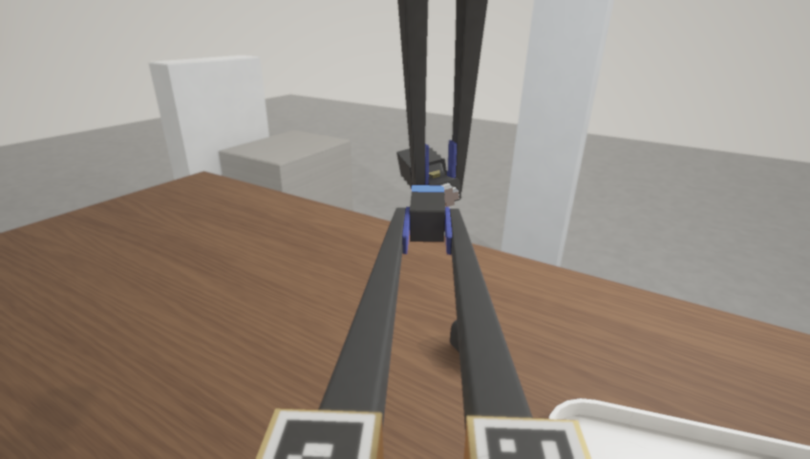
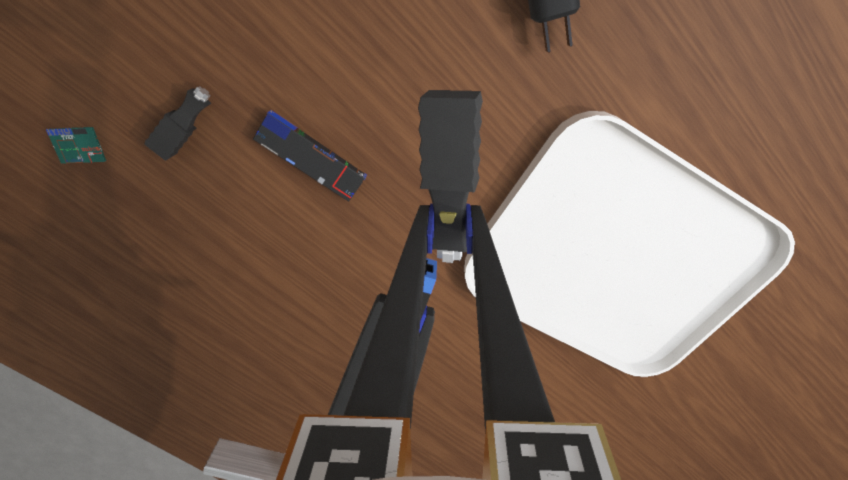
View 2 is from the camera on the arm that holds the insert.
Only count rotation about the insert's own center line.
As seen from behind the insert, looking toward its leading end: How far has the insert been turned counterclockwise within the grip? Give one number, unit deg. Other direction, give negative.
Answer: -10

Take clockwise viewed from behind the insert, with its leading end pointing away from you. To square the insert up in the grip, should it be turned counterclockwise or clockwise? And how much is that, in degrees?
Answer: 10° counterclockwise

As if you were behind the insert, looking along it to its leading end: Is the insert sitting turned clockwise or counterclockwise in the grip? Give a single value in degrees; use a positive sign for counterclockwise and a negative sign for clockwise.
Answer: -10

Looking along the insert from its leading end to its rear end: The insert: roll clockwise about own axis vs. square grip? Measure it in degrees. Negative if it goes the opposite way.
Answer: -10
